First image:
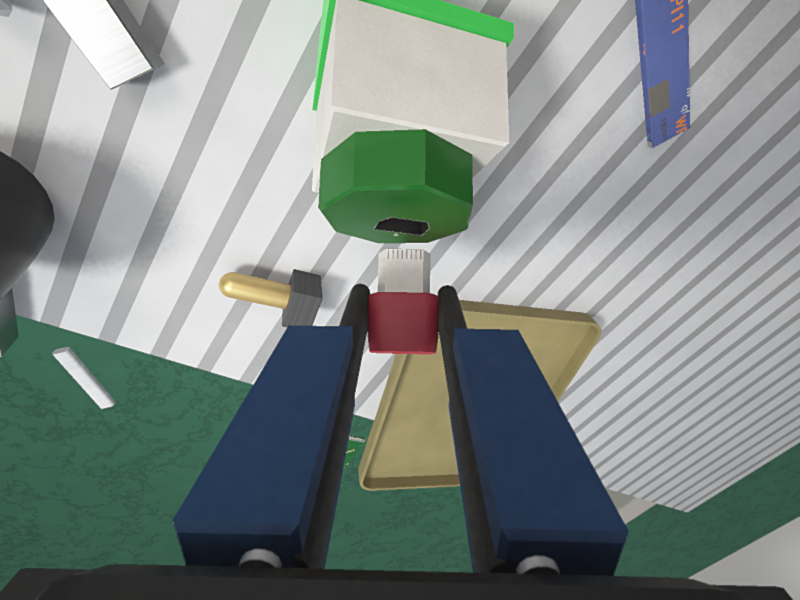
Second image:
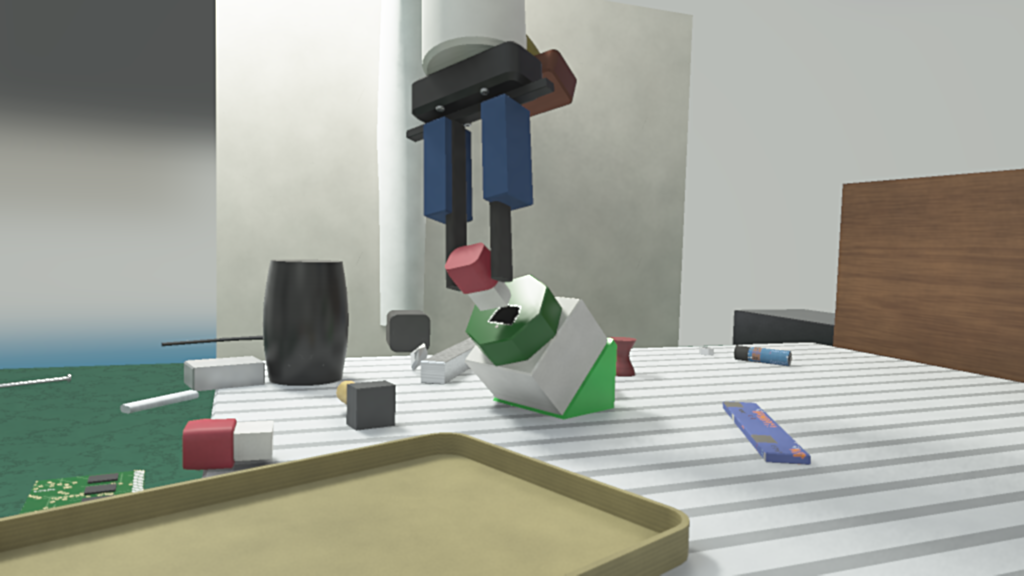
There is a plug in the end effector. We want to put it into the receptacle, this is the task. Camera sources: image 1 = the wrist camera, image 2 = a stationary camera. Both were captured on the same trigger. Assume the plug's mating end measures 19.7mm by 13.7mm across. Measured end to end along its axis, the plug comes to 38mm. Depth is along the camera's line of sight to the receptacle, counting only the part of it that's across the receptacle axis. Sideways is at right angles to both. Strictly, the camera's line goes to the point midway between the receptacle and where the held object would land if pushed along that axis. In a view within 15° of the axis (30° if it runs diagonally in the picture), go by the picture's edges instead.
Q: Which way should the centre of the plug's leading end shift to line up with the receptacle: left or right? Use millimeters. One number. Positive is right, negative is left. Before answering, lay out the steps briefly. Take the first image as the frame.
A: Tip at (404, 254), receptacle at (403, 226)
Gap along the axis ≈ 11.6 mm
Pushed straight in, it lands at (405, 225)
Its miss has a component of 1.5 px right
Scale that way ≈ 2.56 px/mm
Offset = 1.5 / 2.56 = 0.6 mm
Final answer: -0.6
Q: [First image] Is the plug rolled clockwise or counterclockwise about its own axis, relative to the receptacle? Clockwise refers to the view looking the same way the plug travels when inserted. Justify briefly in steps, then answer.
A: Across its tip, its midline runs from (378, 253) to (430, 254)
Matched to the receptacle, that would run from (379, 251) to (428, 256)
So it's rolled about 18° counterclockwise
Final answer: counterclockwise
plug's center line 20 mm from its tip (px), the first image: (403, 305)
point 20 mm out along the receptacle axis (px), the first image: (402, 275)
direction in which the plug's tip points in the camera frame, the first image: [0.02, -0.98, 0.18]
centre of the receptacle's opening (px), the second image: (506, 314)
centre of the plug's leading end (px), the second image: (497, 300)
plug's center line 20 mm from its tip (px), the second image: (480, 277)
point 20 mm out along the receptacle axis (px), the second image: (489, 291)
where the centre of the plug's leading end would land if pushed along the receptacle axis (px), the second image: (507, 313)
